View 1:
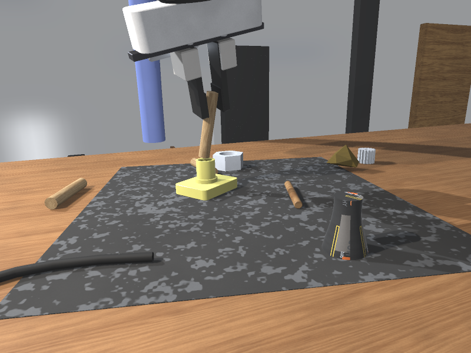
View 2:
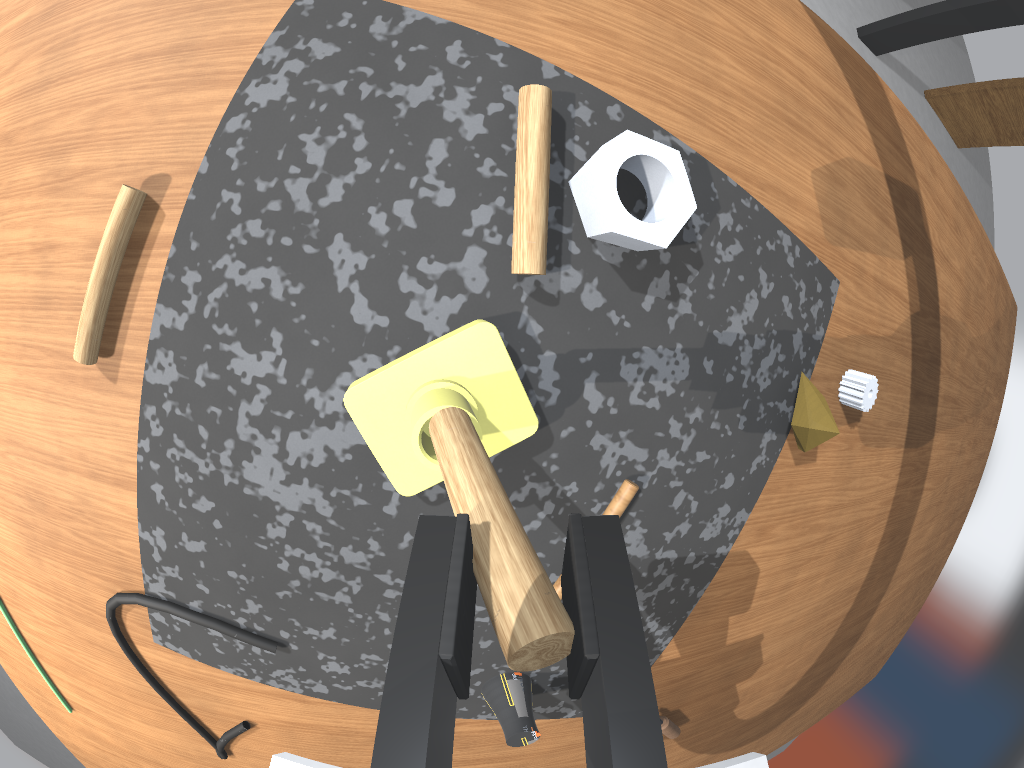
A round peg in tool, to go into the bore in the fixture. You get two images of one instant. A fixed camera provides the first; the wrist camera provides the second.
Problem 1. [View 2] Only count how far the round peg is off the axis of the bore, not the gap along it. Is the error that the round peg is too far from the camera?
No
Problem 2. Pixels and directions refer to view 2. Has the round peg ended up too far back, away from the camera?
No
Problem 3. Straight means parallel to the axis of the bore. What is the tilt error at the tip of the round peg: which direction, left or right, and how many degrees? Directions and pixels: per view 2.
Left, 2.8°
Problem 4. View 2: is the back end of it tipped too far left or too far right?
right
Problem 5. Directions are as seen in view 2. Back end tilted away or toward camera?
away
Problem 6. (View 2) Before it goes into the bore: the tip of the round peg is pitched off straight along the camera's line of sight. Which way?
Toward the lens
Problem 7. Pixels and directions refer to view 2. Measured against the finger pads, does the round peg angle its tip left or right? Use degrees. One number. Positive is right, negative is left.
-19.3
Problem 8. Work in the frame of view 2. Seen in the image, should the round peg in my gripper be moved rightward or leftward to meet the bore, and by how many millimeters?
Leftward, 1.7 mm
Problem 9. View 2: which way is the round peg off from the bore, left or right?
right
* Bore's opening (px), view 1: (205, 159)
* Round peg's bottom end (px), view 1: (204, 156)
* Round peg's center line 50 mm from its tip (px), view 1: (210, 111)
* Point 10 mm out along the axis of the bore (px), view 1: (204, 150)
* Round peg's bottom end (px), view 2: (450, 426)
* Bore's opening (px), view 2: (447, 439)
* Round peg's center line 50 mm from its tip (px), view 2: (505, 565)
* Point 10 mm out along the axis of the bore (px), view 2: (450, 453)
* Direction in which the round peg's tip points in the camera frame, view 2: [-0.33, -0.43, 0.84]
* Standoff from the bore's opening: 2.6 mm
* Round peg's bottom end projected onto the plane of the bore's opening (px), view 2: (449, 423)
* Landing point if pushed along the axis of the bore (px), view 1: (204, 158)
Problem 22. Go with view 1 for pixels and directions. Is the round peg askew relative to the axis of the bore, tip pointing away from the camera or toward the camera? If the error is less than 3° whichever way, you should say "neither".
Away
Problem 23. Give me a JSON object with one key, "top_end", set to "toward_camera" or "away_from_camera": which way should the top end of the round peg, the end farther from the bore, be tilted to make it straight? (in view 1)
{"top_end": "away_from_camera"}
